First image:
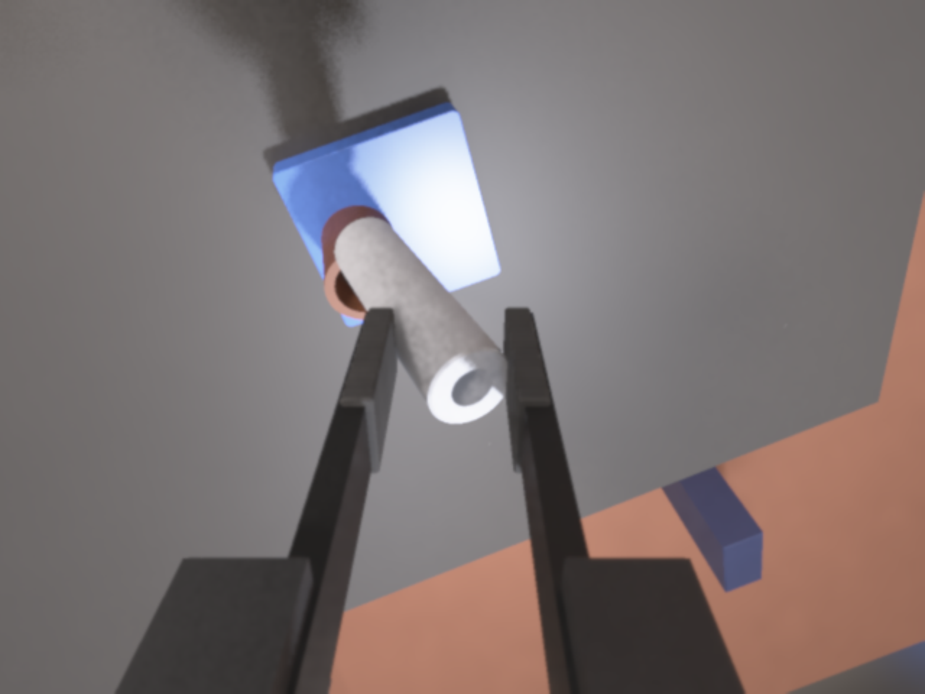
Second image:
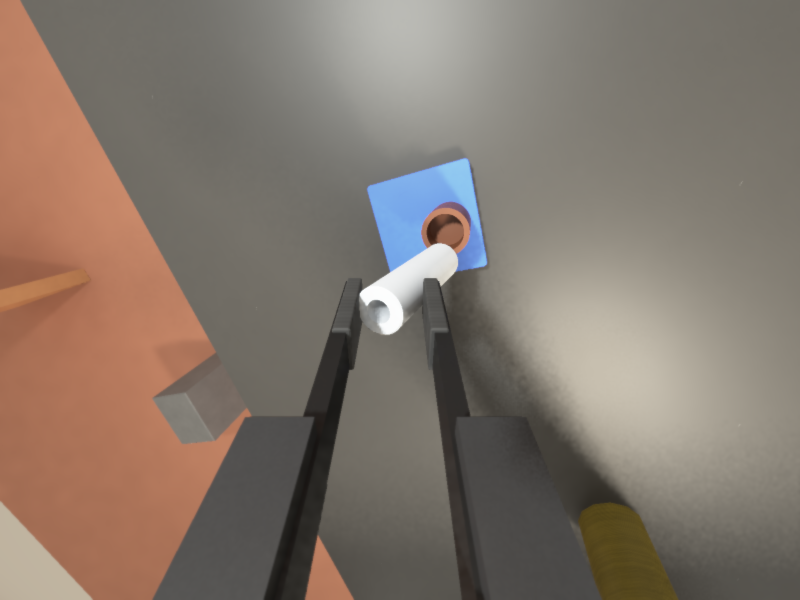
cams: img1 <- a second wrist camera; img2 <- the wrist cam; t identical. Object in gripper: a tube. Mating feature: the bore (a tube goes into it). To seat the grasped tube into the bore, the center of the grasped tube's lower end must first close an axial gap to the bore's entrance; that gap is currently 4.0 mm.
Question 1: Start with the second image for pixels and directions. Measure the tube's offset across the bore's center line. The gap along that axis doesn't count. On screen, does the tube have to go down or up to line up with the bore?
Up
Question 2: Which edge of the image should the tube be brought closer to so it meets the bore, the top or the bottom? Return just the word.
top
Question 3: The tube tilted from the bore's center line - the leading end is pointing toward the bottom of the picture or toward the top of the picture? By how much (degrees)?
1.1° up
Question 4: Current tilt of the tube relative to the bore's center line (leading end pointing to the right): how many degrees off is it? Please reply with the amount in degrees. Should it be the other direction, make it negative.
12.9
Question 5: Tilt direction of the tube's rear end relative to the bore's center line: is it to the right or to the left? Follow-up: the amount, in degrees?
12.9° left
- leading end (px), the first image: [367, 249]
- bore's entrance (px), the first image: [366, 285]
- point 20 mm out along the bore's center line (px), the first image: [372, 318]
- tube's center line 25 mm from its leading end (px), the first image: [394, 284]
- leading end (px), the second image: [440, 261]
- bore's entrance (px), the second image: [445, 232]
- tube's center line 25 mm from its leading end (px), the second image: [425, 273]
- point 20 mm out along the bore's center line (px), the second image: [441, 239]
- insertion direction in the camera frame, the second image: [0.22, -0.37, 0.90]
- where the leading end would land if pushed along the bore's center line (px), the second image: [441, 259]
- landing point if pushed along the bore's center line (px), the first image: [366, 243]
